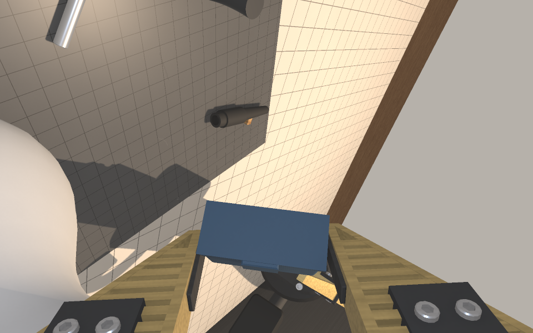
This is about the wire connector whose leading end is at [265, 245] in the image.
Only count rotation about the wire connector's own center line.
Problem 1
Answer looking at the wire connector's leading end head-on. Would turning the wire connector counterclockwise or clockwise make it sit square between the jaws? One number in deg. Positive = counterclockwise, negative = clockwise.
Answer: -10.2
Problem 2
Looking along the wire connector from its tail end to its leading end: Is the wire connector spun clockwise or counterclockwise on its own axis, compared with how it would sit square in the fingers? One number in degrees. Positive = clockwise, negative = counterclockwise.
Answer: 10.2
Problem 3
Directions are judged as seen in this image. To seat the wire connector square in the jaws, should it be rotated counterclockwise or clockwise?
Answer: counterclockwise
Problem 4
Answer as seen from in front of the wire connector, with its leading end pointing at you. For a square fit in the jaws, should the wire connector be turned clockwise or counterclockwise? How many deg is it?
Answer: 10.2° clockwise
